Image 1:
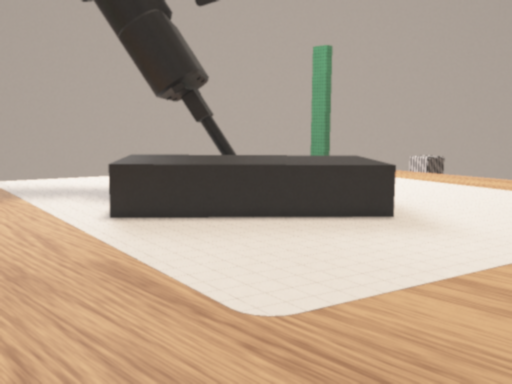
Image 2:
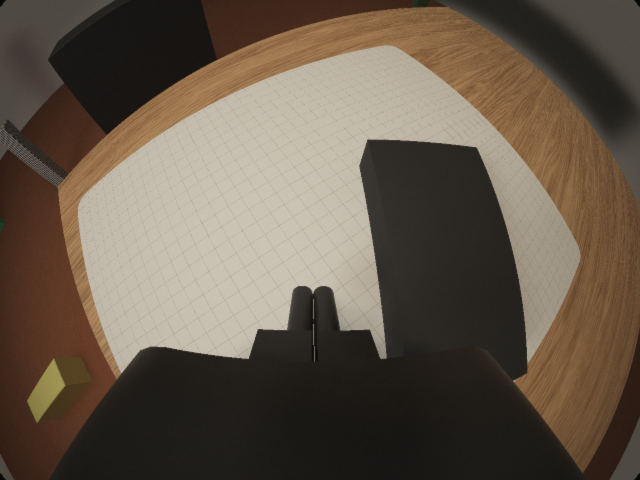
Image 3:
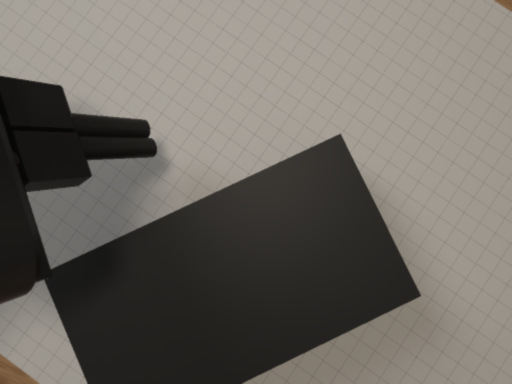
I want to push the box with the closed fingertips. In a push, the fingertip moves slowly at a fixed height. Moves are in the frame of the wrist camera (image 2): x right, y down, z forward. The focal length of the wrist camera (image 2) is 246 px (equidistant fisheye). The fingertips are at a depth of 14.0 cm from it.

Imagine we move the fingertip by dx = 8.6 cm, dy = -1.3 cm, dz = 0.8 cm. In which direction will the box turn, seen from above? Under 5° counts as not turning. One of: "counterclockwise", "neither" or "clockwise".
neither

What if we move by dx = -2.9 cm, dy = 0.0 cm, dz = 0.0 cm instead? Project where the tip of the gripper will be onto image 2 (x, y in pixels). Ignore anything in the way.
(263, 293)
